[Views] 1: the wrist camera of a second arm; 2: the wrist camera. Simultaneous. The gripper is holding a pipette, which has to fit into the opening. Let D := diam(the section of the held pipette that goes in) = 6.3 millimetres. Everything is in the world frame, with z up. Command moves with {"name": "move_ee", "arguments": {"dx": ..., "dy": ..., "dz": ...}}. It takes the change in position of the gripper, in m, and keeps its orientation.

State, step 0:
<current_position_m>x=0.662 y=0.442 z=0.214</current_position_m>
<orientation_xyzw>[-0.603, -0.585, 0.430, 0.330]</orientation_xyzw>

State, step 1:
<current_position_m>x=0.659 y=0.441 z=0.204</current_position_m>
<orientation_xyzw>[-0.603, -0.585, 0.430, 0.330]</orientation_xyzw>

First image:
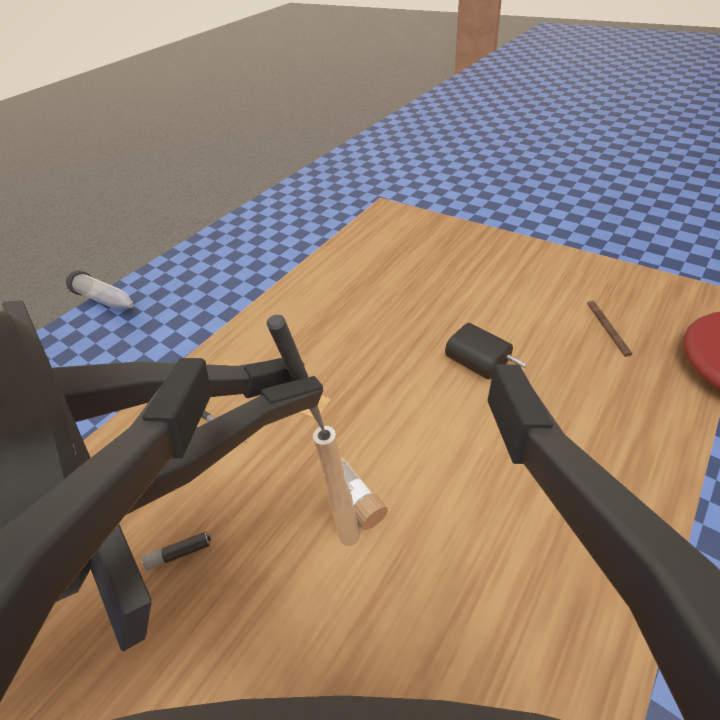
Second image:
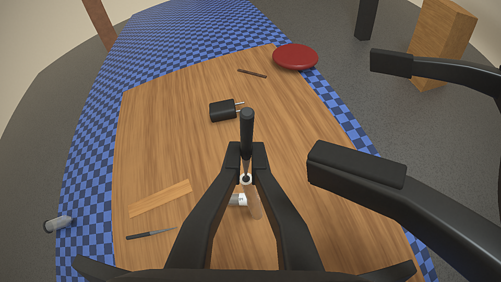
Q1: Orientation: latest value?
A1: [-0.603, -0.585, 0.430, 0.330]
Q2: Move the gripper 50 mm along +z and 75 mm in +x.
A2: {"name": "move_ee", "arguments": {"dx": 0.075, "dy": 0.000, "dz": 0.050}}
